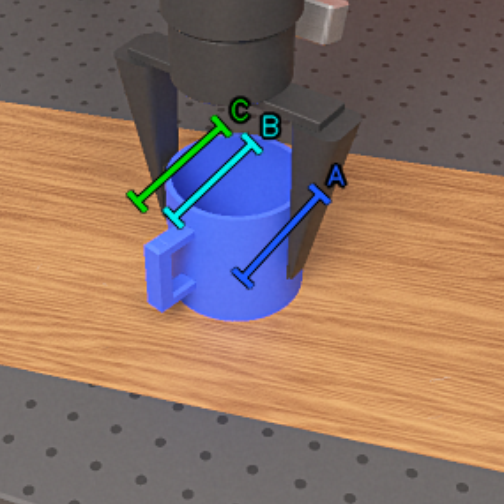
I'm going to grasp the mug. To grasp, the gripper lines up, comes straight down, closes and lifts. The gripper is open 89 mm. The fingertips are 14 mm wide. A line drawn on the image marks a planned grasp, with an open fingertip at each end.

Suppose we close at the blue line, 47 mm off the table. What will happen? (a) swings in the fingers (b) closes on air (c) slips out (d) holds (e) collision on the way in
c
